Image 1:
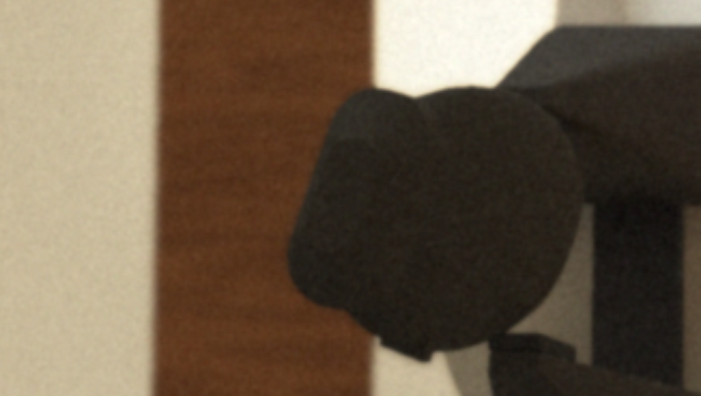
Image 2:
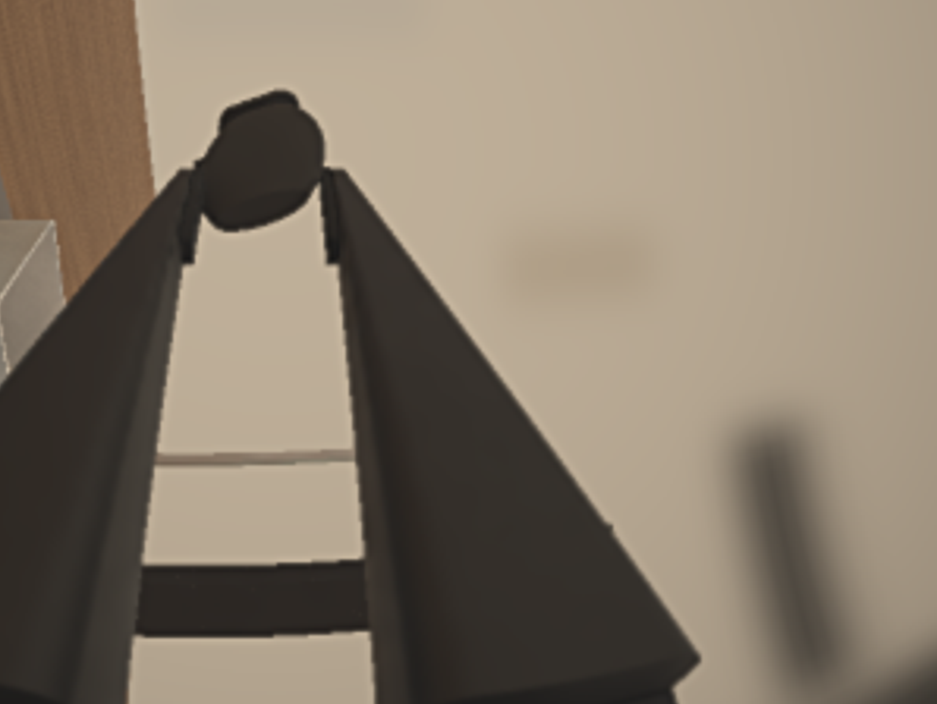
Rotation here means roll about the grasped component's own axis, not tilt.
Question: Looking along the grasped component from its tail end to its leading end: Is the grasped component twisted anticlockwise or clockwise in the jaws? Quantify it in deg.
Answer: 20° anticlockwise
